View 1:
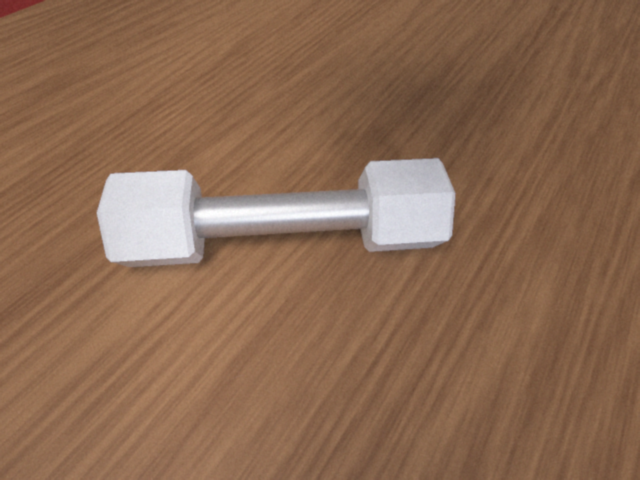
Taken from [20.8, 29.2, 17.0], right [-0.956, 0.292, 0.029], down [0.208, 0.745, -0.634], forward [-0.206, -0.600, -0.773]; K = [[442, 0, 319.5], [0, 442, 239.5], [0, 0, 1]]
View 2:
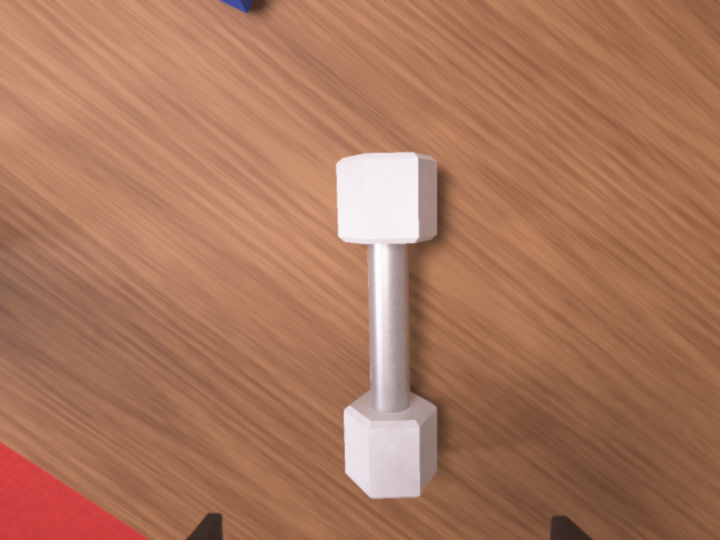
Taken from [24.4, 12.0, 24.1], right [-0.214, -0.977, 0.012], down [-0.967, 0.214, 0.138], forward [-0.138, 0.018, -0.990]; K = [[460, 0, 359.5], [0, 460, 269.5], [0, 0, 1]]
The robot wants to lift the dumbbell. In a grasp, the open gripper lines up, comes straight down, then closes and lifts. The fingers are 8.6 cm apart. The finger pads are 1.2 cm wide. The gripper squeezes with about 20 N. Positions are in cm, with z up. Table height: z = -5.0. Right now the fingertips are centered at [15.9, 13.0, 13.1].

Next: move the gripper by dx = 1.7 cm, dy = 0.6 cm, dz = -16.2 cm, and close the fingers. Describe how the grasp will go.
It's held firmly, and lifts cleanly.
